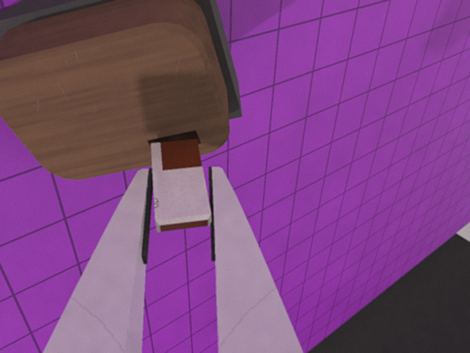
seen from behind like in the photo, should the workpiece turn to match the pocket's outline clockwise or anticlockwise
anticlockwise
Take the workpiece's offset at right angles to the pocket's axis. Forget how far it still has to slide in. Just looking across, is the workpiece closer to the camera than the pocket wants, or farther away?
closer
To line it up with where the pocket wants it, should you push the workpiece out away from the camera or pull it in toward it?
Push out
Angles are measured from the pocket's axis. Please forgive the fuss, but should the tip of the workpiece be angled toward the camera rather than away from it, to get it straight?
Yes
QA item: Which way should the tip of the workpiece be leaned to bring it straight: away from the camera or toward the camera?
The tip should be leaned 7° toward the camera.
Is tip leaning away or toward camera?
away
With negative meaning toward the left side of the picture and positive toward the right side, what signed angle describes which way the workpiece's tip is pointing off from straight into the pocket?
-6°
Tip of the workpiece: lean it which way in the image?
Right
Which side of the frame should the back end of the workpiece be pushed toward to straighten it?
Left
